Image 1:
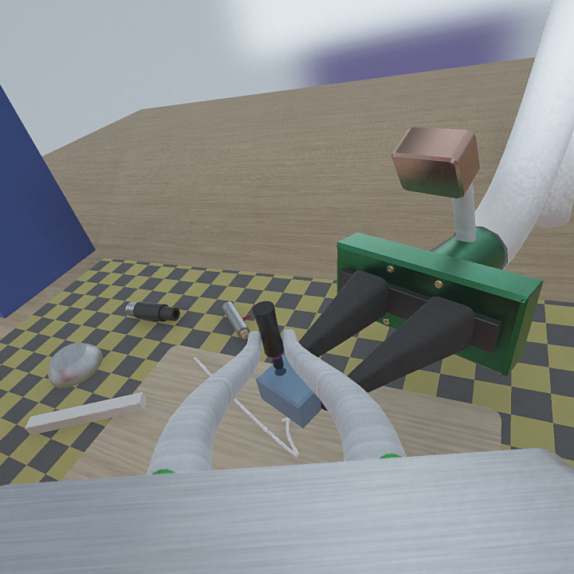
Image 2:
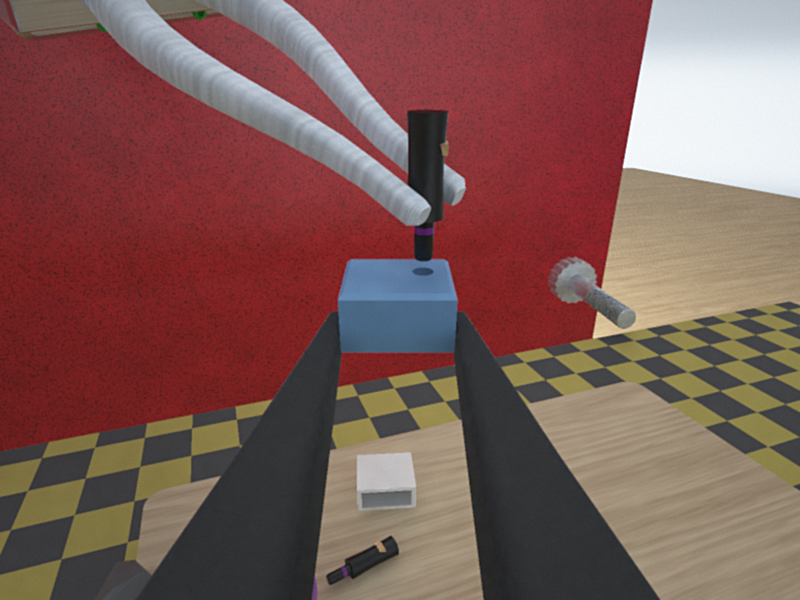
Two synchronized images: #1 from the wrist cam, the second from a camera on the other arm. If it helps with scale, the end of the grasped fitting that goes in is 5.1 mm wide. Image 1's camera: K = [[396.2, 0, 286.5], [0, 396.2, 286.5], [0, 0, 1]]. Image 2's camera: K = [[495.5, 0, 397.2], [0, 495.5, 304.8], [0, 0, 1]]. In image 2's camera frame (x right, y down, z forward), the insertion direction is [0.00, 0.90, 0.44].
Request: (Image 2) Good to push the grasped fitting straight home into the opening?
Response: Yes. It's lined up and straight, so push it straight in.
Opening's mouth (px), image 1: x=280, y=371
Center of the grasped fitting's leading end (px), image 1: x=279, y=366
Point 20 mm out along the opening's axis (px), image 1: x=272, y=341
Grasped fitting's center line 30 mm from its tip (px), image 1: x=266, y=319
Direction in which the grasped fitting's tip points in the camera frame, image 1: [0.18, 0.81, 0.57]
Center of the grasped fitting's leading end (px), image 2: x=423, y=258
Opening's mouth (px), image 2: x=422, y=271
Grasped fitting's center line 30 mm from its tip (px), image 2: x=426, y=140
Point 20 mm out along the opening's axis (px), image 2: x=424, y=197
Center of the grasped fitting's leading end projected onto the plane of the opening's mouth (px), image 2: x=423, y=271
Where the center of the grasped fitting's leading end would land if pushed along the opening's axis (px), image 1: x=280, y=371
